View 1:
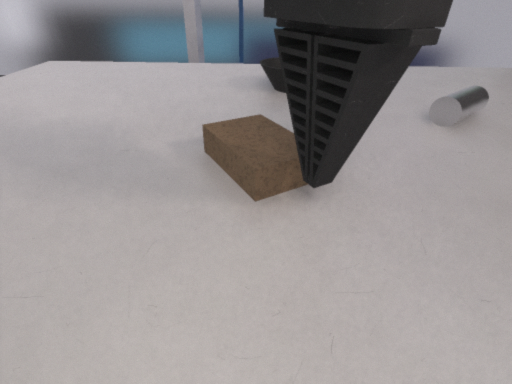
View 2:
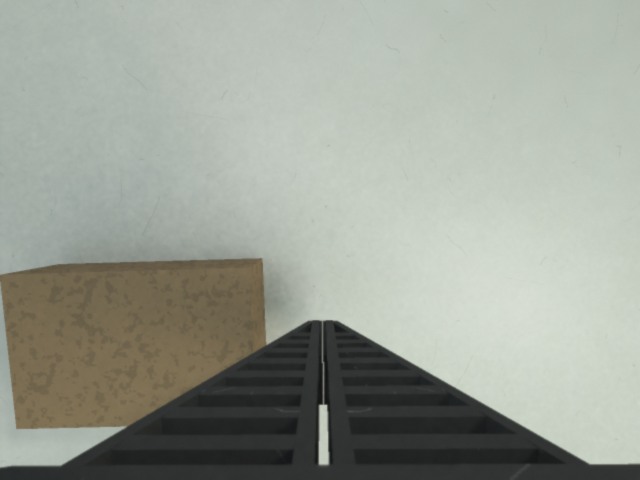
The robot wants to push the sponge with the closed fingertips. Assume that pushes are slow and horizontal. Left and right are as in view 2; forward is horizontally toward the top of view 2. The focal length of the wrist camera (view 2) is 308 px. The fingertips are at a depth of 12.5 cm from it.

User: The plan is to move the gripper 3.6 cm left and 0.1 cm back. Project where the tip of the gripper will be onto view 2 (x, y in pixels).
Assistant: (234, 342)

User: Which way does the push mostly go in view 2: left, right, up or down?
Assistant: left

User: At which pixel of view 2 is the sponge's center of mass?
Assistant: (149, 336)

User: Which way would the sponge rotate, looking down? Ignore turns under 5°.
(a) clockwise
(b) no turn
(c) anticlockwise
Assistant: b

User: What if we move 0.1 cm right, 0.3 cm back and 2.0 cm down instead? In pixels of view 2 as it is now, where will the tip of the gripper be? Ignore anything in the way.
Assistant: (325, 327)
